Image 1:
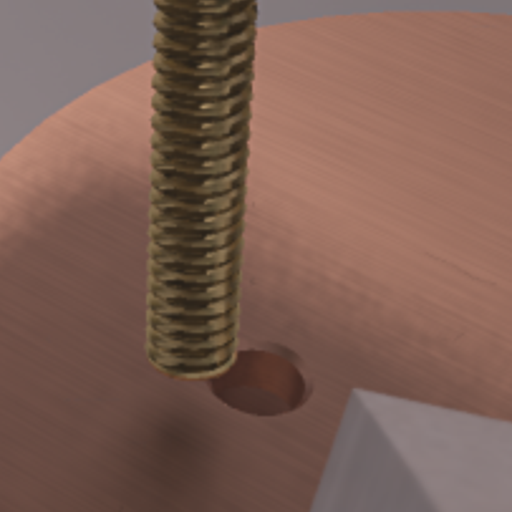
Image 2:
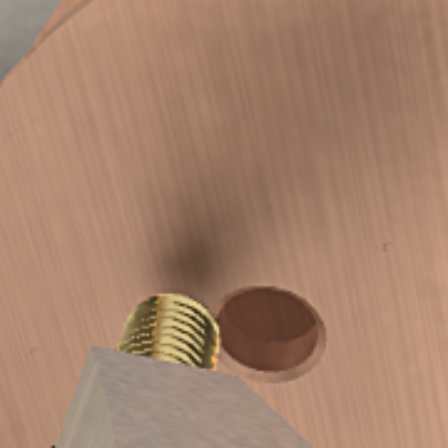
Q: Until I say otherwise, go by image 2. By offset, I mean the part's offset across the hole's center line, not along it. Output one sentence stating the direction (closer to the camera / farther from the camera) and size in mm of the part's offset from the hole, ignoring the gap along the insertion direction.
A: The part is 1.0 mm closer to the camera.

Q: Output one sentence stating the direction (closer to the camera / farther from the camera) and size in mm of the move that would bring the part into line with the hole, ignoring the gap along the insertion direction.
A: Move it 1.0 mm farther from the camera.

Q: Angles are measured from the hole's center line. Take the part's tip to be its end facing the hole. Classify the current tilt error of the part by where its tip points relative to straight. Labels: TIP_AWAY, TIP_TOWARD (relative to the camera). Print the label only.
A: TIP_AWAY

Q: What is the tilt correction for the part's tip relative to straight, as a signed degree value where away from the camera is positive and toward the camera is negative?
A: -10°

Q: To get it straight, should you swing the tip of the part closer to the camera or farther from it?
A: closer

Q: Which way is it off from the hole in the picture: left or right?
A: Left
